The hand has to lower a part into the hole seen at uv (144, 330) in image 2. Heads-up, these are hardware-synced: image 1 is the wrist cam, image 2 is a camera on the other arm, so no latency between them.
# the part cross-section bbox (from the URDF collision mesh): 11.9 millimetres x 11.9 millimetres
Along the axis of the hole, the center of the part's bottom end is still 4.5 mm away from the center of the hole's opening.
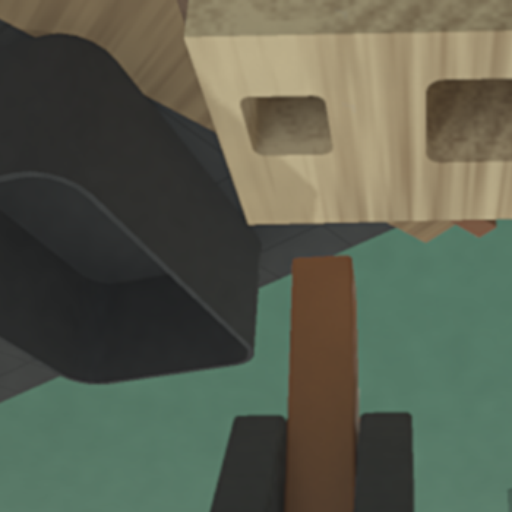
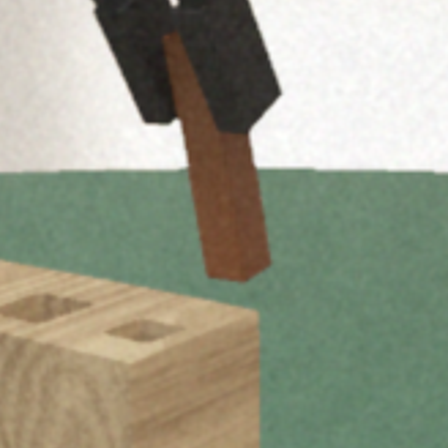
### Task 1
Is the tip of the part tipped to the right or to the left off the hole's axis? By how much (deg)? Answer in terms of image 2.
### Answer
8° right
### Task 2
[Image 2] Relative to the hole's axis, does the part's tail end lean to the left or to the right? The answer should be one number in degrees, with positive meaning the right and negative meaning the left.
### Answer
-8
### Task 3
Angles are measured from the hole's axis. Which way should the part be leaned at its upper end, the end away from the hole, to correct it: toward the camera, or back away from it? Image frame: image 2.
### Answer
Back away from it
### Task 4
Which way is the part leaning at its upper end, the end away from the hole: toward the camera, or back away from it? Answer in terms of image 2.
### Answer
Toward the camera
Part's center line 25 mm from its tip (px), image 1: [324, 375]
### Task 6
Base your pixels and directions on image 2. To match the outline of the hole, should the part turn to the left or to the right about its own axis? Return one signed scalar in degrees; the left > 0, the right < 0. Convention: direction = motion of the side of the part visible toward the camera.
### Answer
0
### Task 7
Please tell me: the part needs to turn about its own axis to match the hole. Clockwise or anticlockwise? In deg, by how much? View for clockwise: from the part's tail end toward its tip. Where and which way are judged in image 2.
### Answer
0°
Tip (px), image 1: [325, 274]
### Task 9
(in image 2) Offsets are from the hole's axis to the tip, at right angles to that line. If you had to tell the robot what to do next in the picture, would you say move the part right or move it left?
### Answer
I'd say move it left.
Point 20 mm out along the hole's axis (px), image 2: [140, 241]
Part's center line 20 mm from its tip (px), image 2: [226, 193]
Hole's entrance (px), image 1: [288, 127]
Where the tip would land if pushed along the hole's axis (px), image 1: [325, 255]
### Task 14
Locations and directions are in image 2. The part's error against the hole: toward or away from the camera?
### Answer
Away
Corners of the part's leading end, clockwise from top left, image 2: [208, 277], [234, 262], [269, 266], [244, 283]
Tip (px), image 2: [239, 272]
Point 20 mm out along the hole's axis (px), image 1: [282, 229]
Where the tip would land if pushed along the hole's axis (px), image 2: [239, 290]
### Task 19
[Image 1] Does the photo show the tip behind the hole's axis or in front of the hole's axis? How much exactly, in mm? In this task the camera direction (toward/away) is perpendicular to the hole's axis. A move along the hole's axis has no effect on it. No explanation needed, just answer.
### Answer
36.6 mm behind
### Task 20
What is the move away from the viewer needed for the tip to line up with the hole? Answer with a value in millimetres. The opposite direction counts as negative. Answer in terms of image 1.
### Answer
-36.6
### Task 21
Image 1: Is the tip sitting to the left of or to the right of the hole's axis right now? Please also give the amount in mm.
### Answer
7.7 mm right
